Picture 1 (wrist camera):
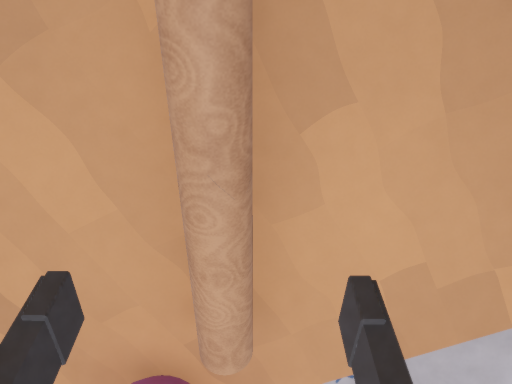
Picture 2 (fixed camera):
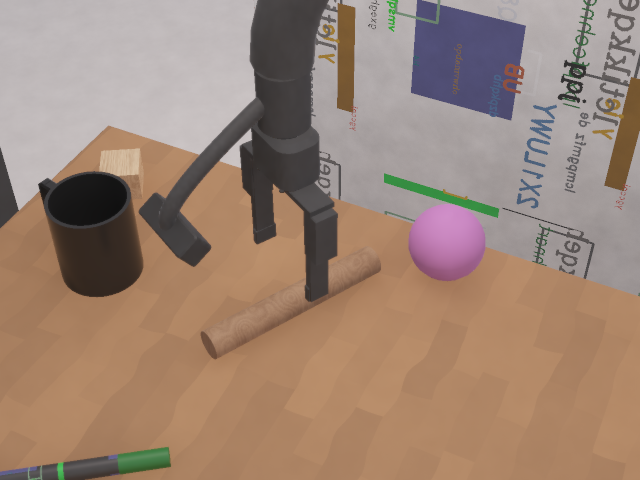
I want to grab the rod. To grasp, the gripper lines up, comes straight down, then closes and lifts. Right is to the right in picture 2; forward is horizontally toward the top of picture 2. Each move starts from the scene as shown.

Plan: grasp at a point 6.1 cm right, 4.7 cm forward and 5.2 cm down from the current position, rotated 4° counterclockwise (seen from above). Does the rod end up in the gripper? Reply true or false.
true

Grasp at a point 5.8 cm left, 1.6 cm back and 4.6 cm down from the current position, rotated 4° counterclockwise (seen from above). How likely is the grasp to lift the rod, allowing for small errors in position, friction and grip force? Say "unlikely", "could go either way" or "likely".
likely

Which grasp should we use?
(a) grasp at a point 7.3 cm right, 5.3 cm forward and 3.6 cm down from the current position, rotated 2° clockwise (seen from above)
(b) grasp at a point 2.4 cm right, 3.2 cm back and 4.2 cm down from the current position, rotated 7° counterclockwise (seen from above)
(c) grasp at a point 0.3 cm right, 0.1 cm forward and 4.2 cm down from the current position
(c)

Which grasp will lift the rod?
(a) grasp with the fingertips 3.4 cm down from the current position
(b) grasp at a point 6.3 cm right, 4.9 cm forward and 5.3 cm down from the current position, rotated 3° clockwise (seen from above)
(b)

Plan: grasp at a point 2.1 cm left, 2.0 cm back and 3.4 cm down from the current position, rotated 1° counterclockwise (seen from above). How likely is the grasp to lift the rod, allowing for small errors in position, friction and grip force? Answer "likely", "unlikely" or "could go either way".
unlikely

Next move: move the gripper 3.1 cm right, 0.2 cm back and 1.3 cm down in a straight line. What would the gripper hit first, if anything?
Nothing
